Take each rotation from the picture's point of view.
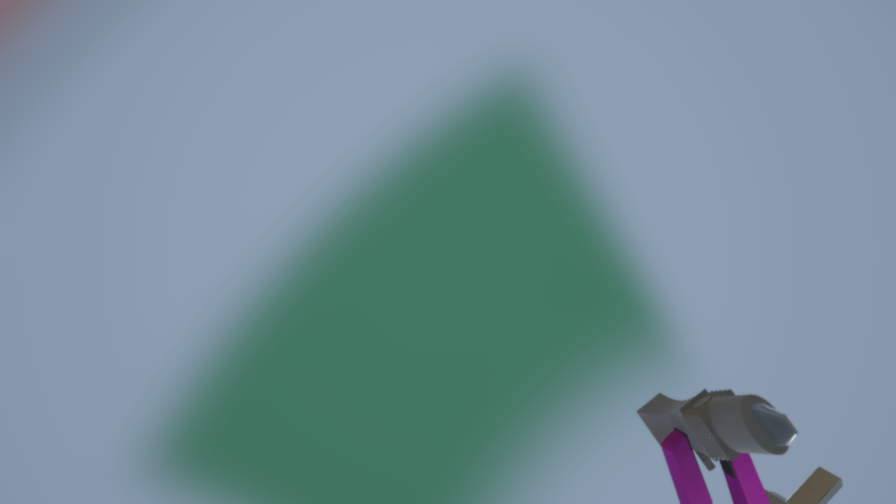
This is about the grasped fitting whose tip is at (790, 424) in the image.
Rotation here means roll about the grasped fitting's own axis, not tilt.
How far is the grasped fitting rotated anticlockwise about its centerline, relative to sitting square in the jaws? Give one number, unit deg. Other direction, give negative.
-4
